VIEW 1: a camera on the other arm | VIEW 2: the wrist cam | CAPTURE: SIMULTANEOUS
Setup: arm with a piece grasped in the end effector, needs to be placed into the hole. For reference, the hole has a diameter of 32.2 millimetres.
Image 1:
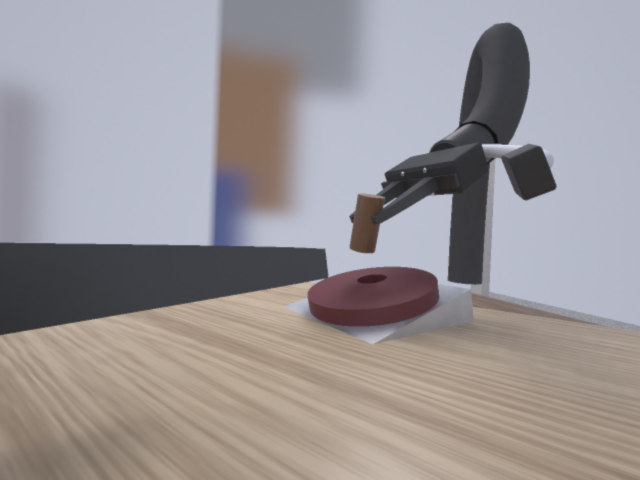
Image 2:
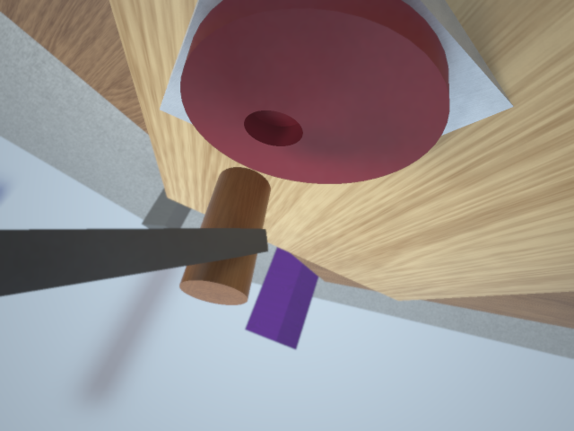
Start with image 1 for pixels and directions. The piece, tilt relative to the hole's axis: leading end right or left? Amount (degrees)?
left, 17°
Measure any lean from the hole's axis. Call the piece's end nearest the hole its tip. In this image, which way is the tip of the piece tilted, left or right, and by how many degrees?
Left, 17 degrees
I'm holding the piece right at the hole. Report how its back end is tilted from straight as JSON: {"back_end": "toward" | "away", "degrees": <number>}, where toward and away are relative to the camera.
{"back_end": "toward", "degrees": 5}
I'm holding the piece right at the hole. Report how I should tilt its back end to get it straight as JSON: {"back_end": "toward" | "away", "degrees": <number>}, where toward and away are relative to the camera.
{"back_end": "away", "degrees": 5}
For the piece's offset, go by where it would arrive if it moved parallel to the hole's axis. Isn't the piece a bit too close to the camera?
No
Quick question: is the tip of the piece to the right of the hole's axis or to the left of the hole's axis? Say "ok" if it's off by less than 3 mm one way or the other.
left
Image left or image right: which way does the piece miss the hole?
Image left
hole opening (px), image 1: [371, 278]
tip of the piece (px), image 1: [362, 249]
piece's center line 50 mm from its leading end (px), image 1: [369, 204]
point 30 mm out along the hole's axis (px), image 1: [368, 251]
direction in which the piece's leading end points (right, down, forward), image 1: [-0.13, 0.96, 0.26]
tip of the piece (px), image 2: [244, 186]
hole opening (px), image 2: [273, 130]
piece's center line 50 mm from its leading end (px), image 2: [220, 272]
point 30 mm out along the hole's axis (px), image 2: [264, 180]
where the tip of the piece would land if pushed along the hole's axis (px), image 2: [254, 136]
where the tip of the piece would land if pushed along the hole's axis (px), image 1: [365, 276]
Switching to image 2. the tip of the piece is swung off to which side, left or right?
right
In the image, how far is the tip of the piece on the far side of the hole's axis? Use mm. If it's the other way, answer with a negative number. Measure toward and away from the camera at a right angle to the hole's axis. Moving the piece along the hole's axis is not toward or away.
10.9
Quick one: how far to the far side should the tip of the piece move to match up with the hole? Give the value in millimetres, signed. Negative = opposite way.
-10.9
